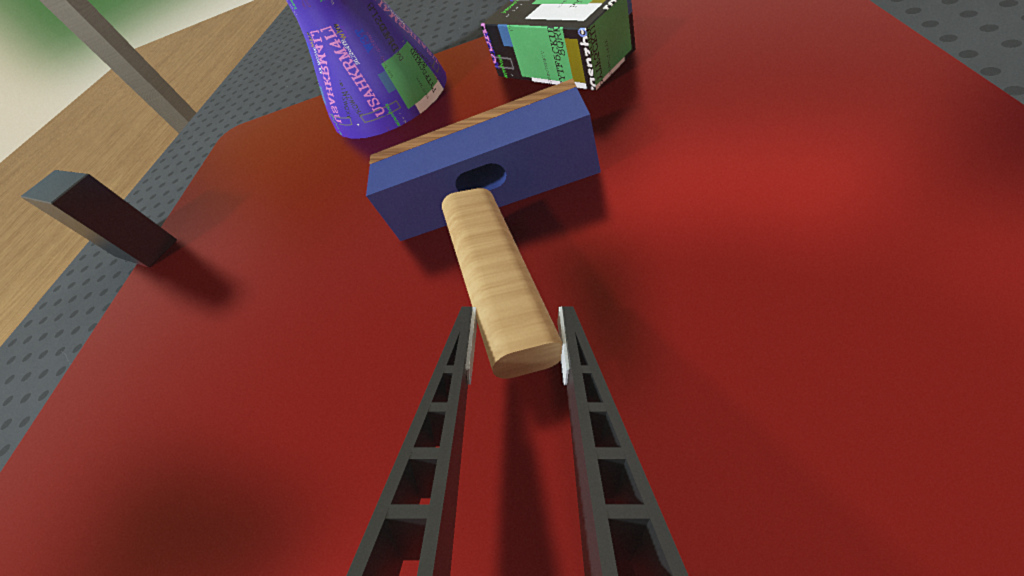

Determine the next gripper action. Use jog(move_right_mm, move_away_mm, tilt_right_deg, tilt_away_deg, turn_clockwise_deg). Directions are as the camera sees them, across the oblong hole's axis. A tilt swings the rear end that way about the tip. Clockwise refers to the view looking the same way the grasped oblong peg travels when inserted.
jog(6.9, -1.6, -9, 5, -17)

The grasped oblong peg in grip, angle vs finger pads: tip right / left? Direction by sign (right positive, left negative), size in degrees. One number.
-17

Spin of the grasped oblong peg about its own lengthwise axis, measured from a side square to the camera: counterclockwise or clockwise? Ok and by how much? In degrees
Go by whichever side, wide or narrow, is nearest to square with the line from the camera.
12 deg clockwise
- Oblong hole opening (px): (480, 180)
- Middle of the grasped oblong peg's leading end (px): (467, 203)
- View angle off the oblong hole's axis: 36 deg
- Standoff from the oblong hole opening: 13.1 mm
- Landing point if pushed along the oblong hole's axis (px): (465, 184)
